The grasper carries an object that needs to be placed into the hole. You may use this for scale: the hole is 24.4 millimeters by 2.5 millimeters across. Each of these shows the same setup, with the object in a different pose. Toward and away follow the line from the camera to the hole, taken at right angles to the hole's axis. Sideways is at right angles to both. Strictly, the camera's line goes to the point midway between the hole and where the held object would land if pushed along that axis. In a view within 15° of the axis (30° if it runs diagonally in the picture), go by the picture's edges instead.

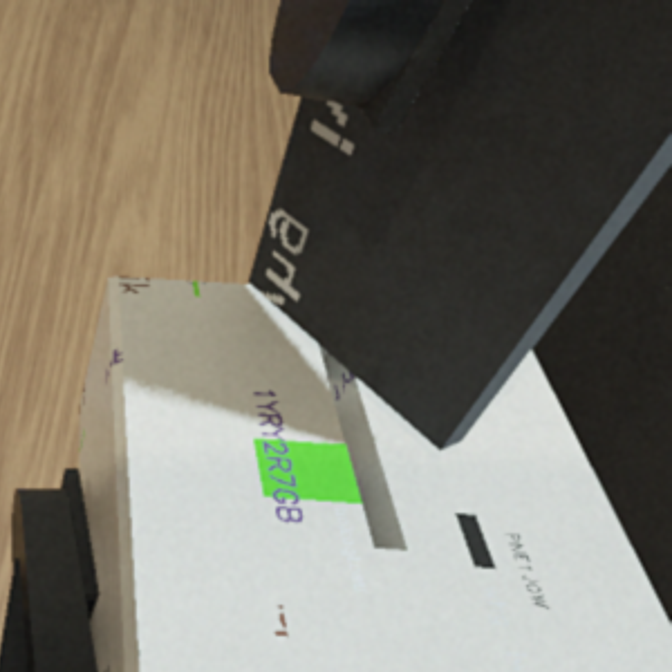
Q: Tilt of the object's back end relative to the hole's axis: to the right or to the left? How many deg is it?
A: Left, 5 degrees

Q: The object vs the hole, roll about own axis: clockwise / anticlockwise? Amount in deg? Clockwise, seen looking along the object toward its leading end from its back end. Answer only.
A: Anticlockwise, 29 degrees
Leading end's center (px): (342, 355)
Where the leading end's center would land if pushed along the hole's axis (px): (335, 366)
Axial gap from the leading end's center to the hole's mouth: 1.3 mm

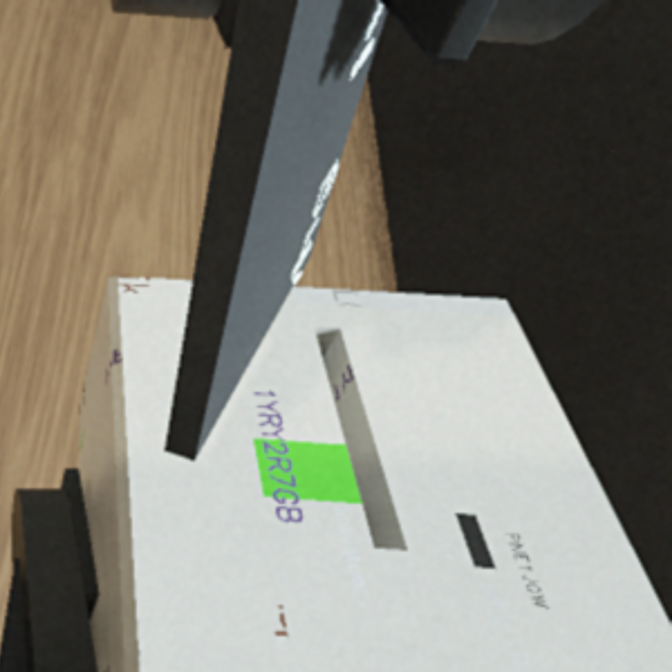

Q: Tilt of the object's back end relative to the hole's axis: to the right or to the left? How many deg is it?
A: Left, 8 degrees

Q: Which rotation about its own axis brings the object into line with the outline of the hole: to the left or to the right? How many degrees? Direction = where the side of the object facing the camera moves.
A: Right, 27 degrees
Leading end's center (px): (243, 347)
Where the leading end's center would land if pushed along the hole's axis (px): (205, 430)
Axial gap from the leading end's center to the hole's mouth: 9.0 mm

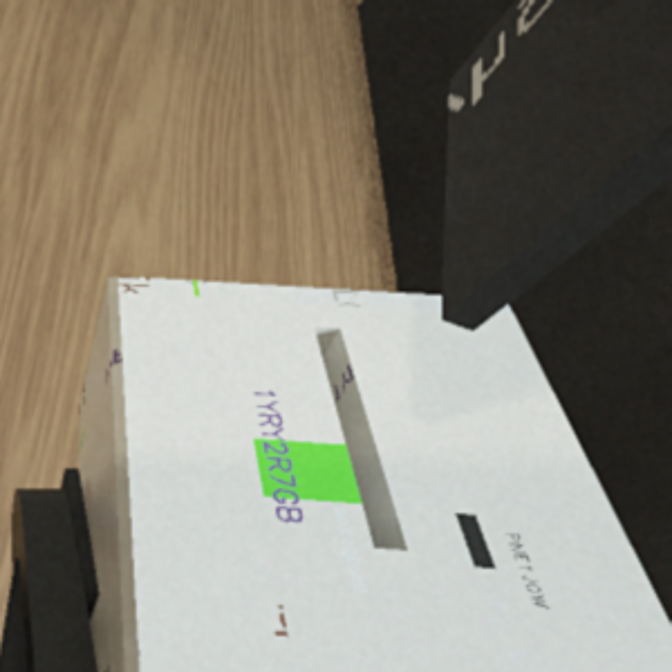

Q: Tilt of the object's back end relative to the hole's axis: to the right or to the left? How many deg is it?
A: Right, 13 degrees

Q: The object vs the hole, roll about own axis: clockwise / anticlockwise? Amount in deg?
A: Clockwise, 12 degrees

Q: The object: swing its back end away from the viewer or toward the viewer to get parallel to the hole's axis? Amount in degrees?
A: Away, 3 degrees
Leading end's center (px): (458, 195)
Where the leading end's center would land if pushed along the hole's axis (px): (339, 380)
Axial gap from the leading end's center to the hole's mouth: 17.0 mm

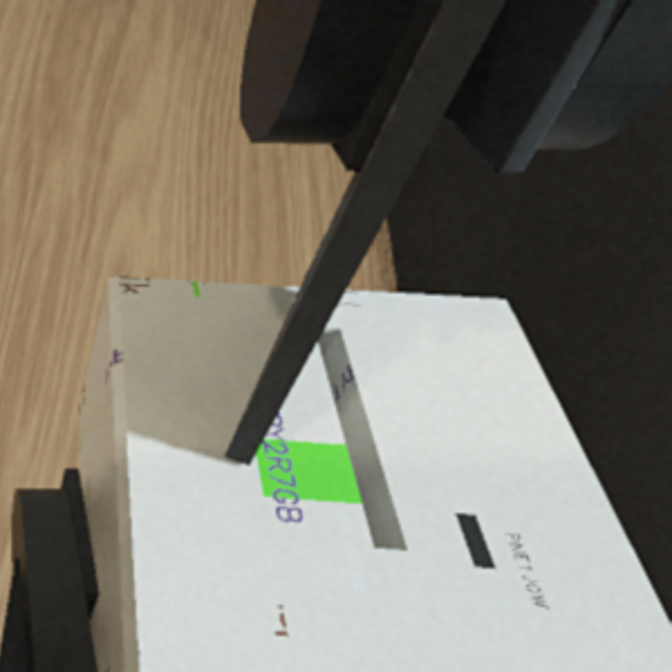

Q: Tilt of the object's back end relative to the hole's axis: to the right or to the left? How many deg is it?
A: Left, 1 degree

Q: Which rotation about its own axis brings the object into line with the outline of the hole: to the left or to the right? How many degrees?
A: Right, 24 degrees

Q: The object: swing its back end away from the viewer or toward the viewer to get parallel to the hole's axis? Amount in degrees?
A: Away, 1 degree
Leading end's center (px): (276, 369)
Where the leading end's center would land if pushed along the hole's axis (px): (275, 371)
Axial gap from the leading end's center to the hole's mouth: 0.3 mm

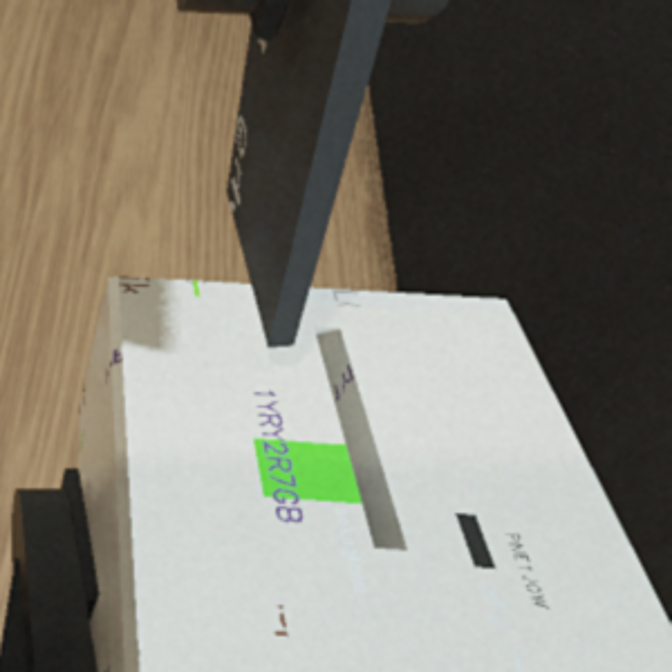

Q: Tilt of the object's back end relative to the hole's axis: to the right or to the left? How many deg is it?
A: Left, 10 degrees

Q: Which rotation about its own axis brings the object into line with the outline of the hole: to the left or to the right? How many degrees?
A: Left, 1 degree
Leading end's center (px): (256, 262)
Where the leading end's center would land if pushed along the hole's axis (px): (244, 290)
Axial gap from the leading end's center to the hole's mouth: 3.1 mm

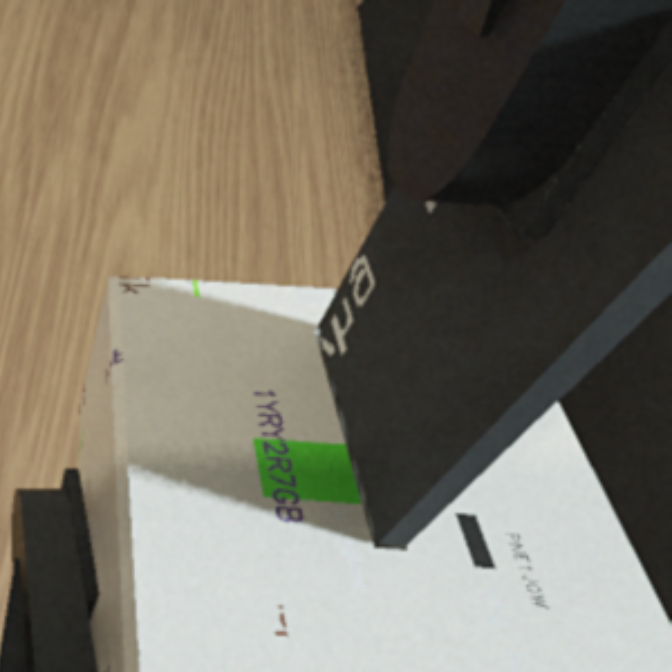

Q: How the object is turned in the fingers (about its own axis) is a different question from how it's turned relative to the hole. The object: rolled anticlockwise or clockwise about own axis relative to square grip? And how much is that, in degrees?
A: 0 degrees

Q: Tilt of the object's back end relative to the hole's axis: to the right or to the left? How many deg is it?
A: 0 degrees

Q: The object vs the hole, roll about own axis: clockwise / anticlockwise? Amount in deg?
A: 0 degrees

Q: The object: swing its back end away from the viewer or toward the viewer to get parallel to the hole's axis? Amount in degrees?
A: 0 degrees
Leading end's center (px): (356, 424)
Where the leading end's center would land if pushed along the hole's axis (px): (355, 425)
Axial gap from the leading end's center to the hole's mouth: 0.2 mm
